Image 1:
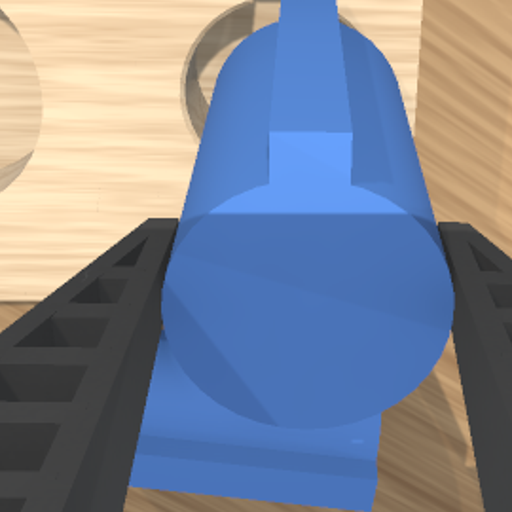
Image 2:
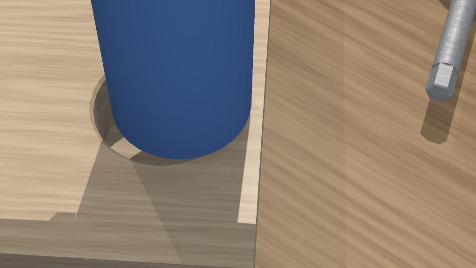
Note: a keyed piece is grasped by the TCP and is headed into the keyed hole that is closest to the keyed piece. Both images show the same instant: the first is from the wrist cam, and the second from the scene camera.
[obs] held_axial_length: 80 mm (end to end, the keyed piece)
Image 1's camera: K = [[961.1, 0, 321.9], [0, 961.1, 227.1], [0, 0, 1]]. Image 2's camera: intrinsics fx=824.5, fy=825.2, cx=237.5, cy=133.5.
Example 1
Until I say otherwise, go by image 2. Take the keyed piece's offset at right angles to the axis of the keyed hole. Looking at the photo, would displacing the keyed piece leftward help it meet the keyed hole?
Yes
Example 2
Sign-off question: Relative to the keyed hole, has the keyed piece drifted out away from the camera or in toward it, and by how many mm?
In toward the camera, 2.7 mm
